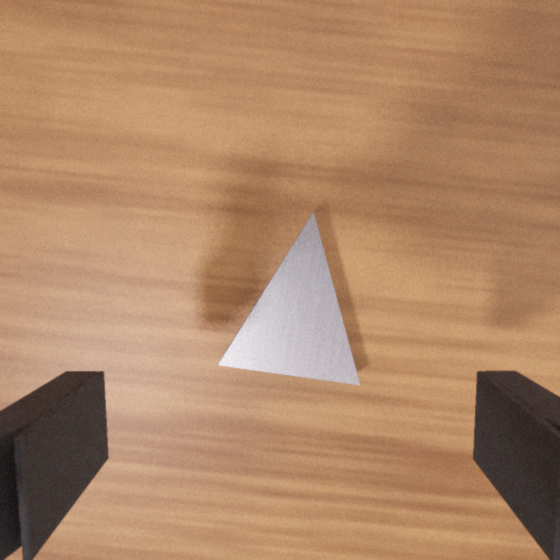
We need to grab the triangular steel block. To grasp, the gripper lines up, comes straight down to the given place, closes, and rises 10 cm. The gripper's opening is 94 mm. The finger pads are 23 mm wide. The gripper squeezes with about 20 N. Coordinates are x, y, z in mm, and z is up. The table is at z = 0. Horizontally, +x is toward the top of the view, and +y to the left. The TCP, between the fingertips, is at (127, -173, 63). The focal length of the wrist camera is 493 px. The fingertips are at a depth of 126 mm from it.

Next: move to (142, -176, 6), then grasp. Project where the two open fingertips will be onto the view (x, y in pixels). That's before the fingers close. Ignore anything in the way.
(168, 313) and (425, 312)

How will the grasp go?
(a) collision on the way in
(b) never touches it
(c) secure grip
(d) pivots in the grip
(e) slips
c
